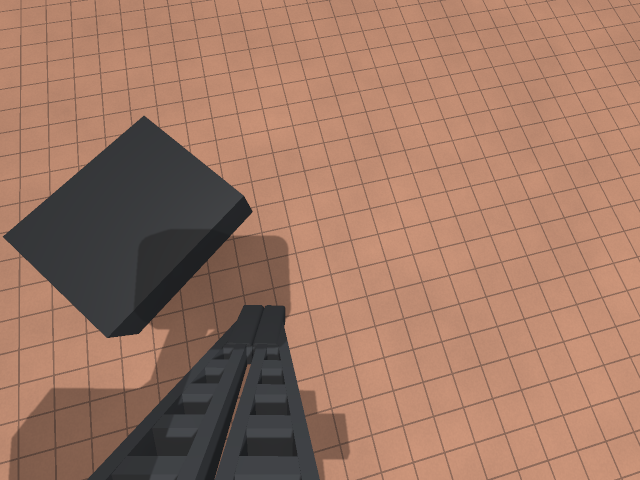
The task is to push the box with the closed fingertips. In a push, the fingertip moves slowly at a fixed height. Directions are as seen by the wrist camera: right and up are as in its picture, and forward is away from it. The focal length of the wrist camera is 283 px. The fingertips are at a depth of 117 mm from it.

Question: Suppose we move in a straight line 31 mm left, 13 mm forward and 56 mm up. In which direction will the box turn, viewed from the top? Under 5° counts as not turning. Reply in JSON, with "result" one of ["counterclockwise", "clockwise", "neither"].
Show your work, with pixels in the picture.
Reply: The push goes from (264, 313) to (202, 184).
In the picture, it goes mostly up.
The center of mass is at (141, 222).
The push's line passes right of the center of mass.
Pushing up, right of the center of mass, turns it counterclockwise.
Answer: {"result": "counterclockwise"}

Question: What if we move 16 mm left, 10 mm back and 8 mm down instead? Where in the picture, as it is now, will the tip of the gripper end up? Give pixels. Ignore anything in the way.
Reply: (215, 343)

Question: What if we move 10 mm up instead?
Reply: (264, 289)
